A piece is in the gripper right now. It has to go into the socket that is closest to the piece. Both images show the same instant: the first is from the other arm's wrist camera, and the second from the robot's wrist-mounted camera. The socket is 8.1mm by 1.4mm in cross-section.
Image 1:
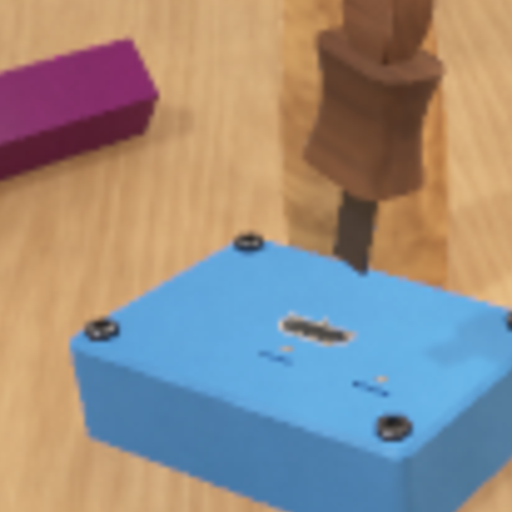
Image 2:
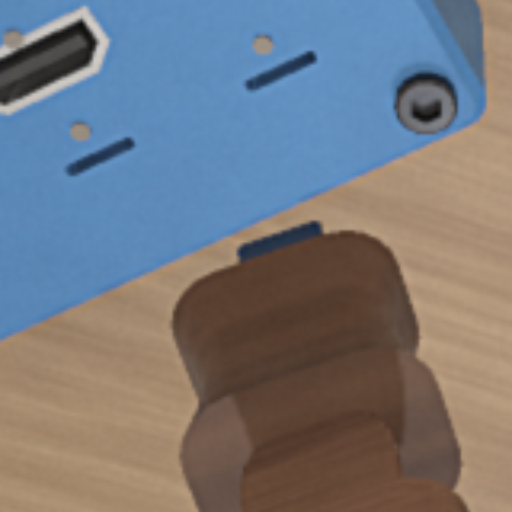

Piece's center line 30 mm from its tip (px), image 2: (315, 415)

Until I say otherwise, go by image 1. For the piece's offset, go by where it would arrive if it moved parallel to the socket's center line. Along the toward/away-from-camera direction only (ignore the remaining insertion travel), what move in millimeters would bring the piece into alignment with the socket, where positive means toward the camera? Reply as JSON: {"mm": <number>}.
{"mm": -3.0}
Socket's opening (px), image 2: (281, 71)
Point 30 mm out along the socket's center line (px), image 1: (361, 230)
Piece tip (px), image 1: (349, 264)
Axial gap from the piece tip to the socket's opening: 25.6 mm
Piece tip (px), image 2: (279, 237)

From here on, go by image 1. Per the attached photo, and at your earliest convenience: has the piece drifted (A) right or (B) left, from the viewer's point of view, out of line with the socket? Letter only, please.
B

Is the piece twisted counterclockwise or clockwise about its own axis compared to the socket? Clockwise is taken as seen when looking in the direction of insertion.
Clockwise

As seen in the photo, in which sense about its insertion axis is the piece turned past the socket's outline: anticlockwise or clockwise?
clockwise

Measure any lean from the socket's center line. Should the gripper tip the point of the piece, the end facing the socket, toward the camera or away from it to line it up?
Toward the camera

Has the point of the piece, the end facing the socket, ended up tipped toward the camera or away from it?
Away from it
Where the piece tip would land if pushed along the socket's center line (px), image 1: (358, 398)
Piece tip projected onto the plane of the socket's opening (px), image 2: (299, 100)
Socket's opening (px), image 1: (370, 388)
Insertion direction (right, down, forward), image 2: [-0.07, -0.46, 0.88]
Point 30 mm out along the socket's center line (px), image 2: (254, 233)

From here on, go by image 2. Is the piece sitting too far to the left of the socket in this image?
No

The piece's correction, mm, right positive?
-2.3 mm
